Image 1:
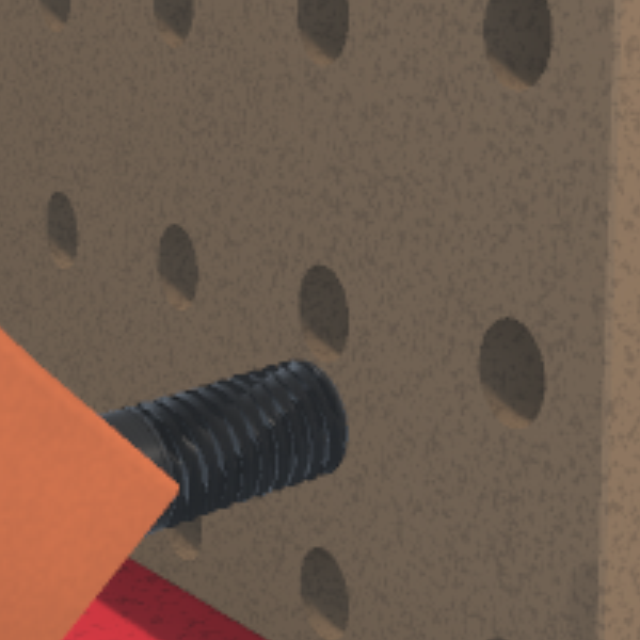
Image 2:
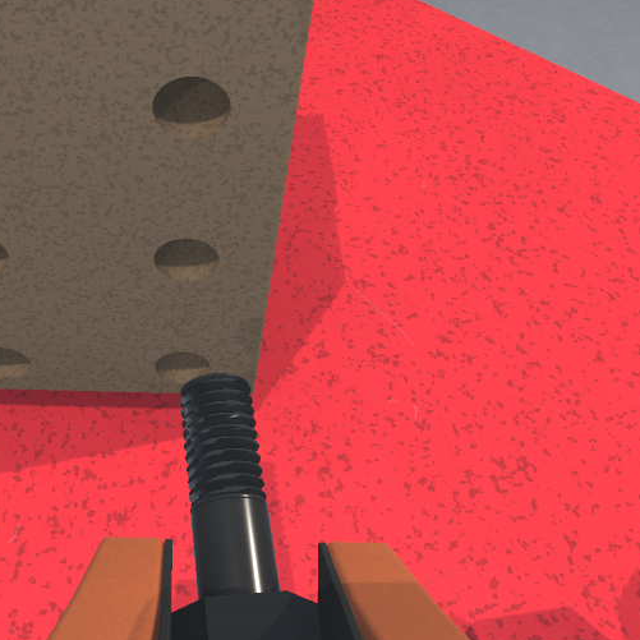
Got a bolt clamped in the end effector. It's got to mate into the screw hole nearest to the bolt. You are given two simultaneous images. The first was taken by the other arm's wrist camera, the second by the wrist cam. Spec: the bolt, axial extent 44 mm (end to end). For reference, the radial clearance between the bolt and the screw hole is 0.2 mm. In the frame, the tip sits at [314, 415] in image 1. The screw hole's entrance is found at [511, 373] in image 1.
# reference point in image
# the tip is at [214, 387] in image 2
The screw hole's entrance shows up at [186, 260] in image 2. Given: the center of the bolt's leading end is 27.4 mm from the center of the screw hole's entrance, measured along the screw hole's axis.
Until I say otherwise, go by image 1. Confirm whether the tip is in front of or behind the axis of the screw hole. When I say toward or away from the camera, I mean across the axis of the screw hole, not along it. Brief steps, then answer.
Image 1: tip at [314, 415], screw hole at [511, 373]
Image 2: tip at [214, 387], screw hole at [186, 260]
Let g be the gap along the axis, d the offset away from image 1's camera, and s the offset downward in image 1
s ≈ 1.3 mm
In image 1 it looks 19.6 mm out along the axis: 0.82 g + 0.58 d = 19.6
In image 2 it looks 4.9 mm across the axis (right is positive): -0.97 d + 0.26 s = 4.9
Solving: g = 27.2 mm, d = -4.7 mm
So: In front
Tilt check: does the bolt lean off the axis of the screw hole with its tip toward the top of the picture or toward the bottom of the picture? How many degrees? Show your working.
Tip at [314, 415]
10 mm back along its center line: [227, 442]
If it were straight, that would be at [221, 429]
The difference has a component of 13.7 px toward the bottom of the picture
At about 10.61 px/mm, that's 13.7 / 10.61 = 1.3 mm
Its back end leans asin(1.3 / 10) = 7° that way, so its tip points toward the top of the picture
So: 7° up
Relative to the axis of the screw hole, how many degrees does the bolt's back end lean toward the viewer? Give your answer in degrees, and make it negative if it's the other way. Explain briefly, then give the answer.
If it were straight, the bolt would be seen about 61° from end-on
It's seen about 57° from end-on
Its back end leans 61 - 57 = 4° toward the viewer, so its tip points away from the viewer
So: 4
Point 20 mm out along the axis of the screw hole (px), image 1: [352, 396]
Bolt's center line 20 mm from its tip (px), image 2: [229, 511]
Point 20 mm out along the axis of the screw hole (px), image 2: [185, 349]
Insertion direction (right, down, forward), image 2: [0.02, -0.71, 0.70]
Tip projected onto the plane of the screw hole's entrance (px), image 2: [212, 260]
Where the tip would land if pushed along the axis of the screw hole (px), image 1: [538, 381]
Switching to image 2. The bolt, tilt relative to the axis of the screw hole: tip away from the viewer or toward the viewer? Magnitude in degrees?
6° toward
